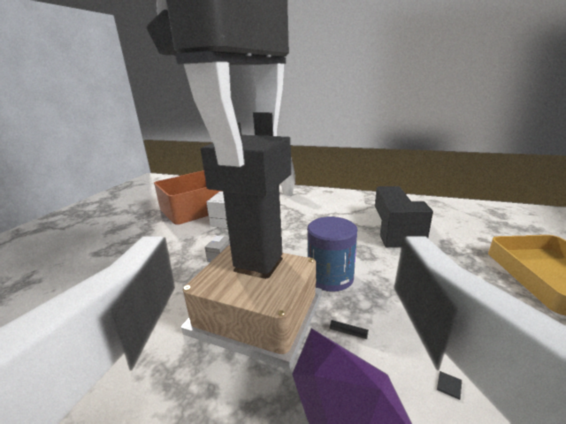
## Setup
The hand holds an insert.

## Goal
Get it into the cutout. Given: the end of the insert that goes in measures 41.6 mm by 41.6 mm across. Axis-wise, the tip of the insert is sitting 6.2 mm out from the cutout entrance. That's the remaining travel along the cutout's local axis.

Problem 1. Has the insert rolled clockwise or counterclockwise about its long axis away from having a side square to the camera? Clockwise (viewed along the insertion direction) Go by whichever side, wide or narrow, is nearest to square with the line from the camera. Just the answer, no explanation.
Clockwise
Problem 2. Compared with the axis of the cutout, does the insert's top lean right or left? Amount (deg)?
0°
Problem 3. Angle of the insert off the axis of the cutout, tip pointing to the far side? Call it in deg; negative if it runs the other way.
0
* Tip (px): (258,259)
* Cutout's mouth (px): (258,264)
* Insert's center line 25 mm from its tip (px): (256,238)
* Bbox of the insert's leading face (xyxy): [230, 246, 284, 274]
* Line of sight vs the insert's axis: 57°
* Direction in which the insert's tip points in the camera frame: [0.04, 0.90, 0.42]
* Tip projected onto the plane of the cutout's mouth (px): (258,264)
